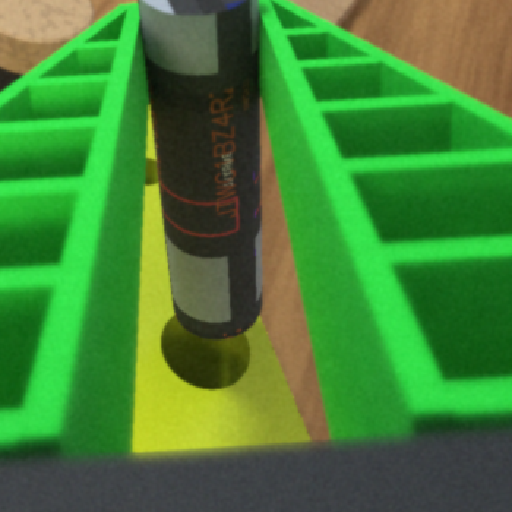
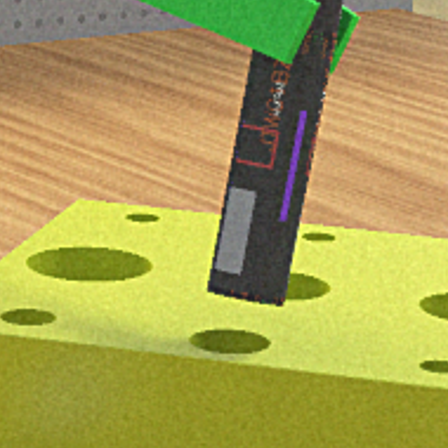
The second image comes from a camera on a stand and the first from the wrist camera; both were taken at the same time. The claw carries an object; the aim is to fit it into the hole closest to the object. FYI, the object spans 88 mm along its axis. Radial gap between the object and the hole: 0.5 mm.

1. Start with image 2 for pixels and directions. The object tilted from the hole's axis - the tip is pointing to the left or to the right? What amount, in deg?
left, 8.1 degrees

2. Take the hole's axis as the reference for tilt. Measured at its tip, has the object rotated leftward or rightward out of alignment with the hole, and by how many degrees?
Leftward, 8.1°
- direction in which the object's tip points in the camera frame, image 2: [-0.19, 0.97, 0.13]
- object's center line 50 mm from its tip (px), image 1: (207, 142)

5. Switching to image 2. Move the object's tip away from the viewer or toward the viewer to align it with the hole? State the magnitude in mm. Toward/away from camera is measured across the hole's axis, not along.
away, 2.0 mm
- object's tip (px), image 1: (217, 300)
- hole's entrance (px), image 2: (229, 341)
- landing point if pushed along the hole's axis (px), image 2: (242, 344)
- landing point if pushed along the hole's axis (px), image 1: (205, 332)
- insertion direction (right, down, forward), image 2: [-0.04, 0.93, 0.35]
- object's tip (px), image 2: (245, 298)
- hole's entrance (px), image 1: (205, 346)

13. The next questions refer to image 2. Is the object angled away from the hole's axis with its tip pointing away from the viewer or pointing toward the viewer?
toward

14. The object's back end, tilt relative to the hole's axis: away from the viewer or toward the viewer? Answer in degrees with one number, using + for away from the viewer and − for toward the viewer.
13.0
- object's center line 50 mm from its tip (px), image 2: (281, 108)
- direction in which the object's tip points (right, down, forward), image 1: [0.06, 0.80, 0.60]

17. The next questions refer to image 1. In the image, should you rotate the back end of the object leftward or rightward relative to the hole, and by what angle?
Rightward, 14.6°

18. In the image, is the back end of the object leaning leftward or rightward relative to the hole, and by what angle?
Leftward, 14.6°

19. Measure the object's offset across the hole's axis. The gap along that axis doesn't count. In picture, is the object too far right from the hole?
No

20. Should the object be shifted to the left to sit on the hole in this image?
No
